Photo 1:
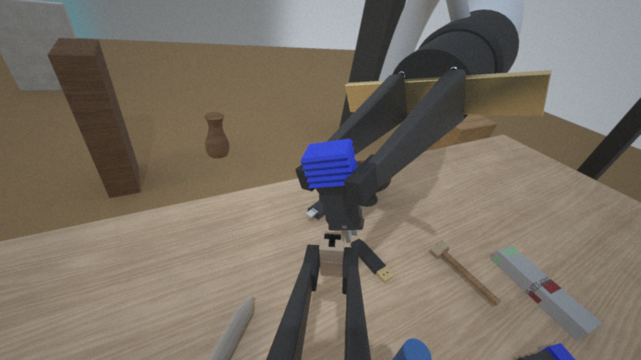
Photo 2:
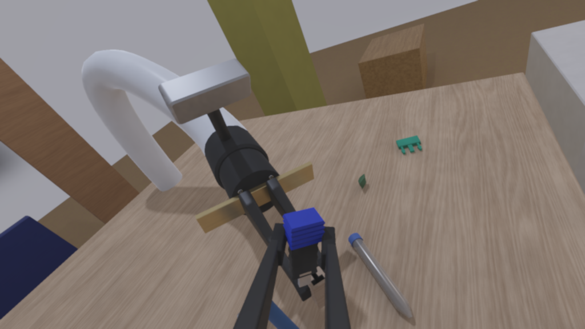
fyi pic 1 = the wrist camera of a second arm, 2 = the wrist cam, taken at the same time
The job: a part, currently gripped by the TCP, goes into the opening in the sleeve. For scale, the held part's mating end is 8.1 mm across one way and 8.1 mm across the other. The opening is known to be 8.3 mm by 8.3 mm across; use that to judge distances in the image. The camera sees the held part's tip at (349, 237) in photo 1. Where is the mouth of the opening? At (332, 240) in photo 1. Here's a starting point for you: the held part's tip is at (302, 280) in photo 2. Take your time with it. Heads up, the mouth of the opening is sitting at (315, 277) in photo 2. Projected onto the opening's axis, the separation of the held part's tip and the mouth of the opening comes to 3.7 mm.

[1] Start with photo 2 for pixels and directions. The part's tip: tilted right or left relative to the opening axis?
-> Left
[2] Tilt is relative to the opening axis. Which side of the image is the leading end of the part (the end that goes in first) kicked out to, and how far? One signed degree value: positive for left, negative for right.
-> 13°
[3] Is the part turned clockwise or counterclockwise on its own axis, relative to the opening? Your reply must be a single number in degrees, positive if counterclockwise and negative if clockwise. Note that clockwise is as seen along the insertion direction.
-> -6
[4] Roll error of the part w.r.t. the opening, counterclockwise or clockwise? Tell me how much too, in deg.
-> Clockwise, 6°
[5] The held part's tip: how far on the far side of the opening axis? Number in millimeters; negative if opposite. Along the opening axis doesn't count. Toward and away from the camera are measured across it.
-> -1.9
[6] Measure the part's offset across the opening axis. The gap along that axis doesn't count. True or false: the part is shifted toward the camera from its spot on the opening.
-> True
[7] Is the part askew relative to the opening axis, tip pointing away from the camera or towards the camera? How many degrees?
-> 0°
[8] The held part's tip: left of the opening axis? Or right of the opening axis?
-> Left
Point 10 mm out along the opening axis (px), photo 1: (332, 227)
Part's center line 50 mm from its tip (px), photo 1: (327, 155)
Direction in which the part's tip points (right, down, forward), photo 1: [0.24, 0.82, 0.52]
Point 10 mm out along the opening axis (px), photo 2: (313, 267)
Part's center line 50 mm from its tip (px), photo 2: (303, 221)
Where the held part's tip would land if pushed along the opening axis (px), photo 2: (304, 284)
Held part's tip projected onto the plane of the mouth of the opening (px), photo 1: (349, 241)
